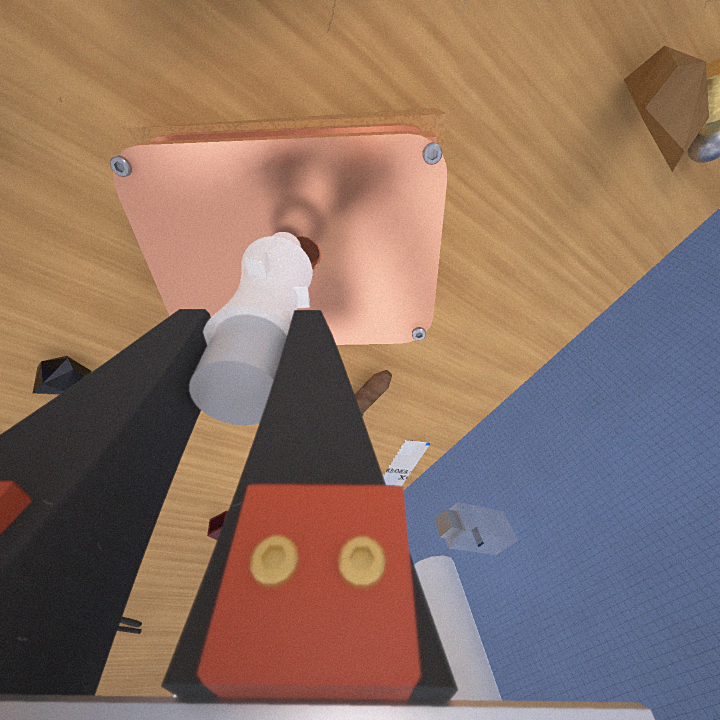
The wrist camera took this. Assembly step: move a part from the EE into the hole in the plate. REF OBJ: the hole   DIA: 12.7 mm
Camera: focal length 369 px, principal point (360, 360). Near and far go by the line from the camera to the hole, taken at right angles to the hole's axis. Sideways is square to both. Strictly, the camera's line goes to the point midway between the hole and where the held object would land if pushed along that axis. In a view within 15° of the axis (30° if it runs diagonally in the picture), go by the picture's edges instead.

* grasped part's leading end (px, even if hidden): (284, 247)
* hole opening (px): (302, 254)
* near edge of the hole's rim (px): (308, 239)
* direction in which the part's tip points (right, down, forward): [-0.03, -0.63, 0.78]
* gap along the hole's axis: 0.0032 m
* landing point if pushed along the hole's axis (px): (286, 244)

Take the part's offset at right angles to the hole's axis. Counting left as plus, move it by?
-6.4 mm

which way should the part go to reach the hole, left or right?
right

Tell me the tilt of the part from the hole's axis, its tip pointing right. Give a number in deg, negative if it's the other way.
-2

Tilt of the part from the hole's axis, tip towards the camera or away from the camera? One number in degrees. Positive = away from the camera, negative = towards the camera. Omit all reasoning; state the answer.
1

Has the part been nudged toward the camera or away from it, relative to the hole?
Toward it

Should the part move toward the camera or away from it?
away
